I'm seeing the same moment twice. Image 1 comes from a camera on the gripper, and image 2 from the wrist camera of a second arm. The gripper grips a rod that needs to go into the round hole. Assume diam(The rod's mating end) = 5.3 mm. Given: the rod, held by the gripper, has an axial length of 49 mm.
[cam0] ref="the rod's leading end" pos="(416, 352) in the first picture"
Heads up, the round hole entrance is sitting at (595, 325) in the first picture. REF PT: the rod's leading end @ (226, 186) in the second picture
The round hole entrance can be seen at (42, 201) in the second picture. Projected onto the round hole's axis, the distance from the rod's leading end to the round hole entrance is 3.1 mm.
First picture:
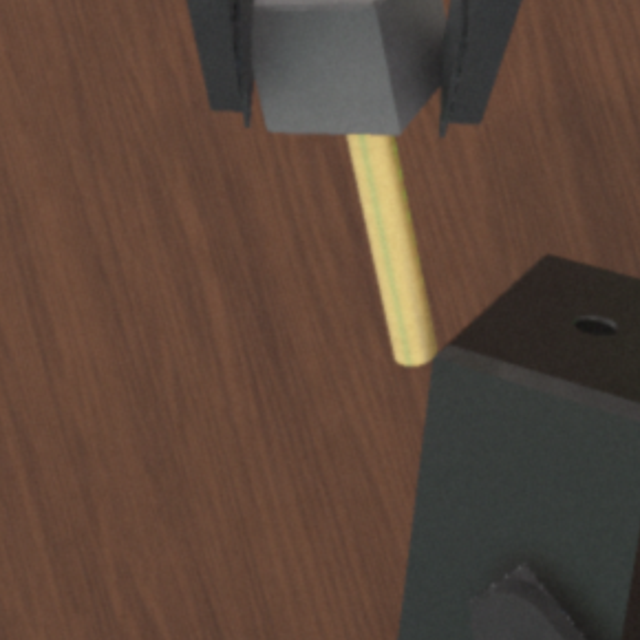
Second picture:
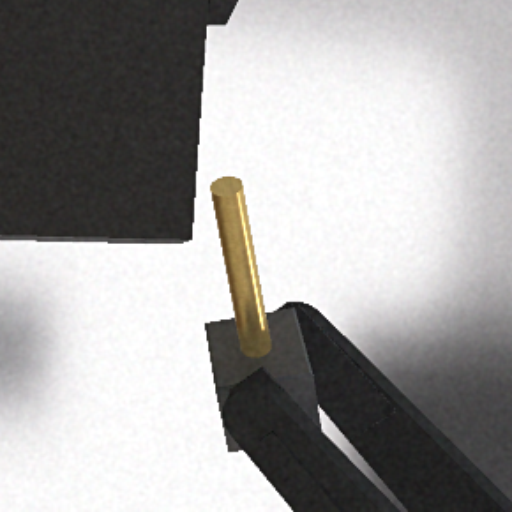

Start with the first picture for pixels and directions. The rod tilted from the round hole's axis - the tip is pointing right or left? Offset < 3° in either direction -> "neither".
Right

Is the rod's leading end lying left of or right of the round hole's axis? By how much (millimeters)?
Left, 22.4 mm

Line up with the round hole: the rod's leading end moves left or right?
Right

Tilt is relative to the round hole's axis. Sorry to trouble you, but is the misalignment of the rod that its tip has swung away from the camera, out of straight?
Yes

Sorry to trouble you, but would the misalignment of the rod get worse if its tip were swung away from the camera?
Yes

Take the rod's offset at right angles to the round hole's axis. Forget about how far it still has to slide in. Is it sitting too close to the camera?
Yes

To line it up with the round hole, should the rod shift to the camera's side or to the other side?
the other side
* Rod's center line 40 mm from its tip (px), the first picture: (353, 55)
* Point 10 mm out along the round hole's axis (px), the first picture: (606, 257)
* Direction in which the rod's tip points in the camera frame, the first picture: [0.19, 0.91, 0.37]
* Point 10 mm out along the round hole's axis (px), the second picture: (40, 264)
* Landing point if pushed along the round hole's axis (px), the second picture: (227, 167)
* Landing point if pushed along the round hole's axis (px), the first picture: (413, 375)

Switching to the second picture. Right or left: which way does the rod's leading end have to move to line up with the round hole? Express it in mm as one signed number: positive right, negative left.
-27.7
